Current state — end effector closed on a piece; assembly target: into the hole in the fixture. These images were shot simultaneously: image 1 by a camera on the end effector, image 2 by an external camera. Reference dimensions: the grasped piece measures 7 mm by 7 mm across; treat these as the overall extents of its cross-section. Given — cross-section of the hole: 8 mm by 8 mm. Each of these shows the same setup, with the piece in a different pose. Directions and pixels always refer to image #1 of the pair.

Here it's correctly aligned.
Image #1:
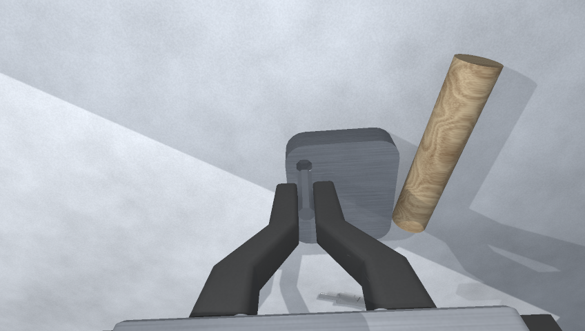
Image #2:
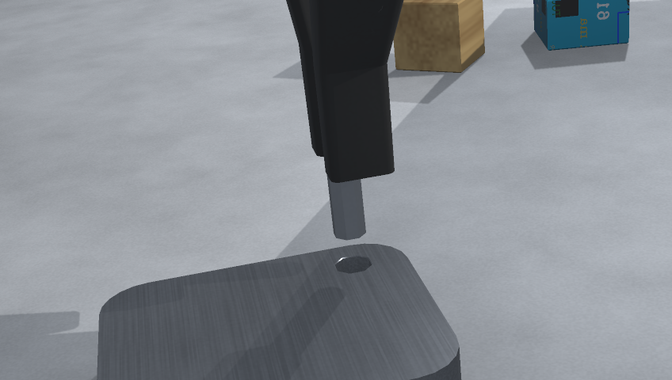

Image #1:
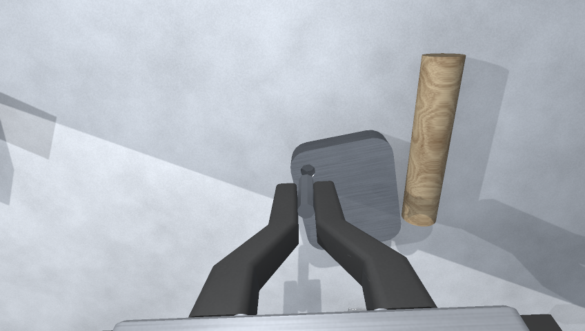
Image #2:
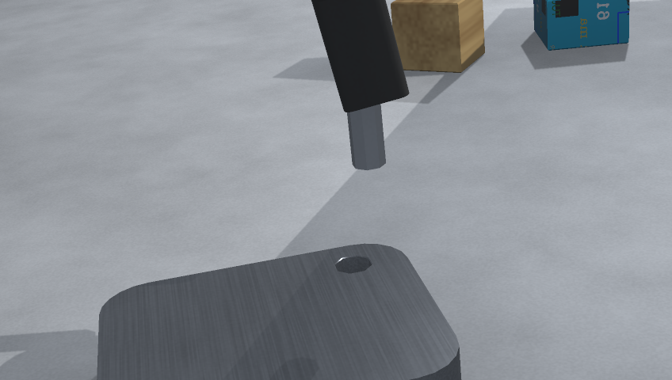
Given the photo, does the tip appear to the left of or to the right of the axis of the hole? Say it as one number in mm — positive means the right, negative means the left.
-1

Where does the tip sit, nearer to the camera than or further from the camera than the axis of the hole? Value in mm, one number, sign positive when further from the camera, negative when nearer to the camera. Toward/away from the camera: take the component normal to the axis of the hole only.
-6
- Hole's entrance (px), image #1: (307, 171)
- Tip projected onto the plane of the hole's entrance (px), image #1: (306, 161)

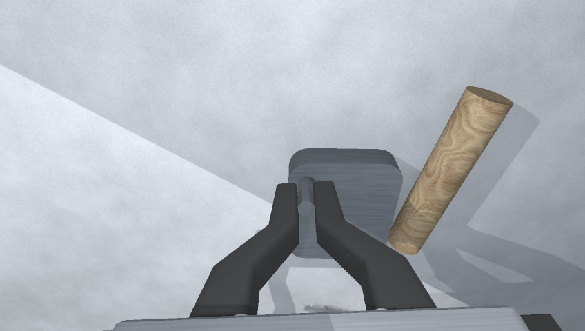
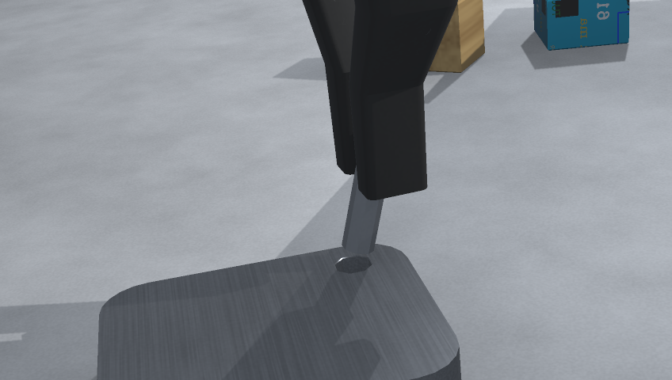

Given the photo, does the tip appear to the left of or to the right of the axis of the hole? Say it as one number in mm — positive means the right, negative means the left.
-1

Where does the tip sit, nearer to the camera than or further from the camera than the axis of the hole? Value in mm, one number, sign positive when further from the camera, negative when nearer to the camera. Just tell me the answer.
-2
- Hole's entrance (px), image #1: (307, 183)
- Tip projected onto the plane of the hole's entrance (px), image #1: (304, 180)

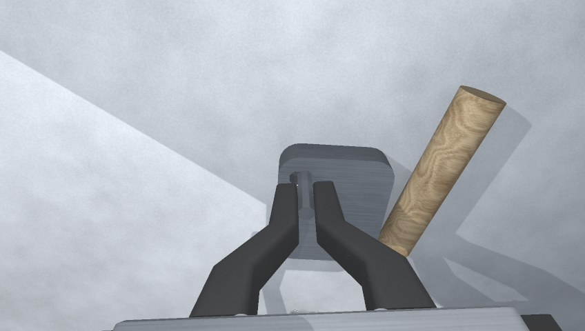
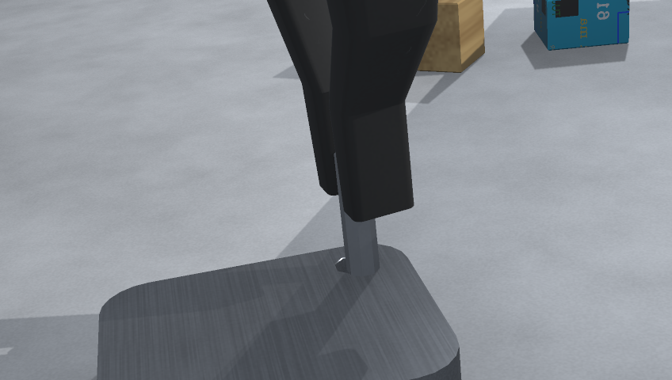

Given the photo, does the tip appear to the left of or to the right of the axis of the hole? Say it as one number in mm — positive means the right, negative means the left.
4

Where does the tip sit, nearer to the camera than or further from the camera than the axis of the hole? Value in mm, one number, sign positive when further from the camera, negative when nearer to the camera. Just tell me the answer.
-1
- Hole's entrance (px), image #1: (297, 178)
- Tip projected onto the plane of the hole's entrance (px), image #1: (304, 176)
